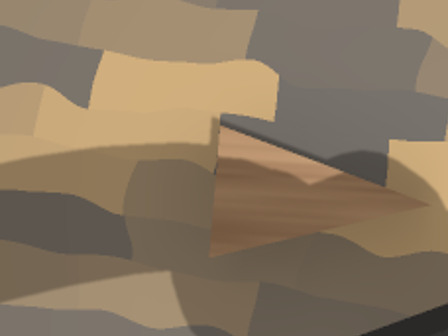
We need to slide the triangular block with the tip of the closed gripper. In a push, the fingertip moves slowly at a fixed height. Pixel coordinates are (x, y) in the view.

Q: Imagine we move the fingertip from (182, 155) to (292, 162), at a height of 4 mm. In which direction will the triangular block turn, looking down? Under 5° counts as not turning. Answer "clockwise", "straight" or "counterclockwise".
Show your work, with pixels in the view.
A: In the view, it goes mostly right.
The center of mass is at (291, 195).
The push's line passes above the center of mass.
Pushing right, above the center of mass, turns it clockwise.
Answer: clockwise
